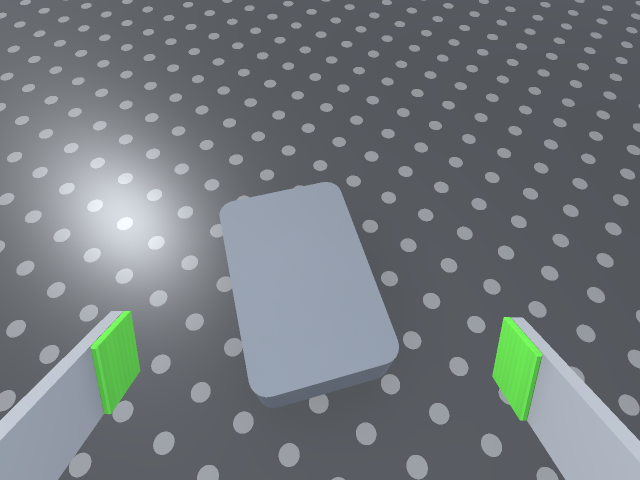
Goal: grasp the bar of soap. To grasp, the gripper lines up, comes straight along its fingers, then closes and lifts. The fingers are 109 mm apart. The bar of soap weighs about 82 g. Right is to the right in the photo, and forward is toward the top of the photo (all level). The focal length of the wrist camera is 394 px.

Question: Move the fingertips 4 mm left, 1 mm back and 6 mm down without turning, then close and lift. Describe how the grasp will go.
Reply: The fingers miss it, and close on air.

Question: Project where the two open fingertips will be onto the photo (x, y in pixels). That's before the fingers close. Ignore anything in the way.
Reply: (129, 350) and (477, 355)

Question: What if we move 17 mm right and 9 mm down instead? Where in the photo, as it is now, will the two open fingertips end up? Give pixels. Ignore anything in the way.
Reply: (199, 349) and (537, 355)
